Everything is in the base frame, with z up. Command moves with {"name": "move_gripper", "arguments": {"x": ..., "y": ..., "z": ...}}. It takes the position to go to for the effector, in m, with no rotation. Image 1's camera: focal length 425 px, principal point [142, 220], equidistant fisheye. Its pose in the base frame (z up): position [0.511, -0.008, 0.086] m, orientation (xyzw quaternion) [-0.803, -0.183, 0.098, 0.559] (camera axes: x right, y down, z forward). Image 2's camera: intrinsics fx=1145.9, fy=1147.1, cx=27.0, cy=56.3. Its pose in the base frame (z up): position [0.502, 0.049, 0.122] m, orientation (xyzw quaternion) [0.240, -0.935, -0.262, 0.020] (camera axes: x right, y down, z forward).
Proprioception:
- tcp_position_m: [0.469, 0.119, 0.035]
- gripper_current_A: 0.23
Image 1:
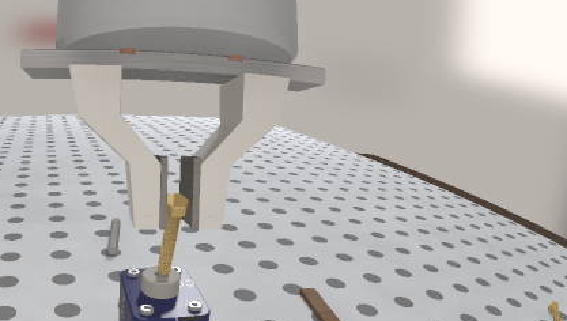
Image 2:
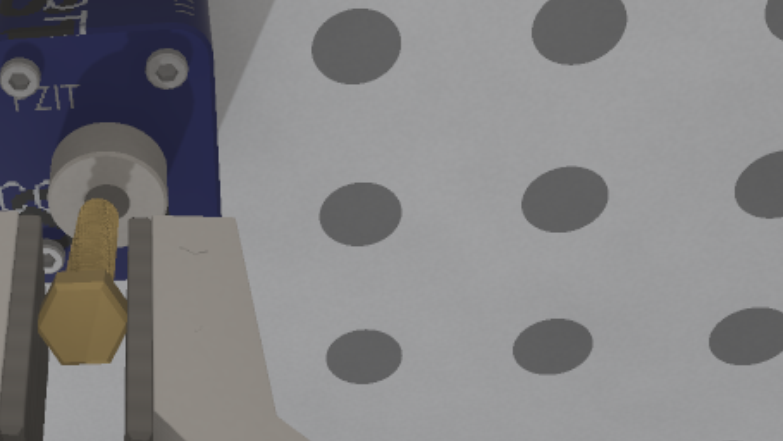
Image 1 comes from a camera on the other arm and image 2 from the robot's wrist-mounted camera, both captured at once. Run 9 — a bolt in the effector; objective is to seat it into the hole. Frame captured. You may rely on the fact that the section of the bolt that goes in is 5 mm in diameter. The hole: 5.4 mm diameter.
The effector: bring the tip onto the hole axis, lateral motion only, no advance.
{"name": "move_gripper", "arguments": {"x": 0.469, "y": 0.117, "z": 0.035}}
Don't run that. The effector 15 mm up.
{"name": "move_gripper", "arguments": {"x": 0.469, "y": 0.119, "z": 0.050}}
